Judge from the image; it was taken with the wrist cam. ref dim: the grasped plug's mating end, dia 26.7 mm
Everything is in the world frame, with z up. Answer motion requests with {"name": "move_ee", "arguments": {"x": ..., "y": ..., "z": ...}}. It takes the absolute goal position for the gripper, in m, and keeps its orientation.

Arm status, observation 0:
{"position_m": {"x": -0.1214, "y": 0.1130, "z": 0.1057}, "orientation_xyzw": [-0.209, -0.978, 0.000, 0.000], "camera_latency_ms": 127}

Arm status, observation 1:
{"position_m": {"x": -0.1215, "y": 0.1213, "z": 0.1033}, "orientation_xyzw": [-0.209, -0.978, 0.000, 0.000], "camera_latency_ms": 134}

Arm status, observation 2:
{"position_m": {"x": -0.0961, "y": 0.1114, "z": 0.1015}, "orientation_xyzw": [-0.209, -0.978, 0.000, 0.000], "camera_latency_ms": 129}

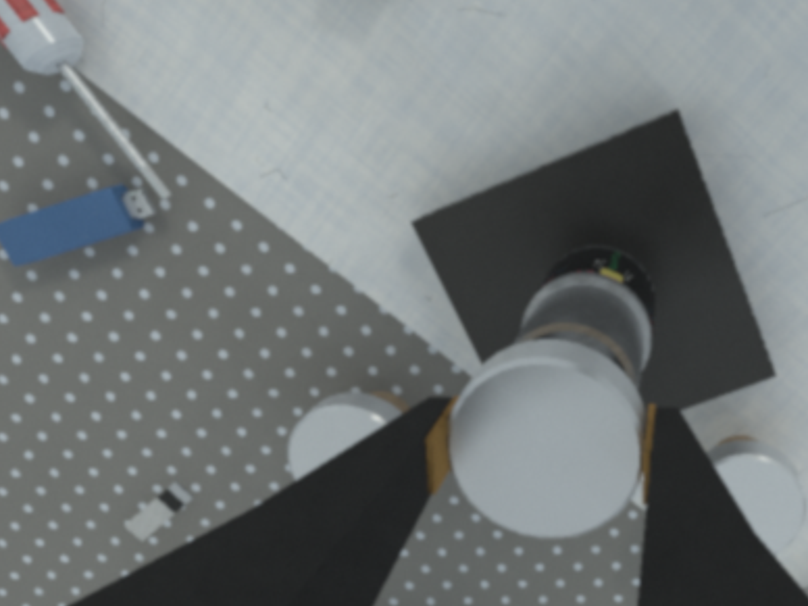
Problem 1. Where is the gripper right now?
{"x": -0.0961, "y": 0.1114, "z": 0.1015}
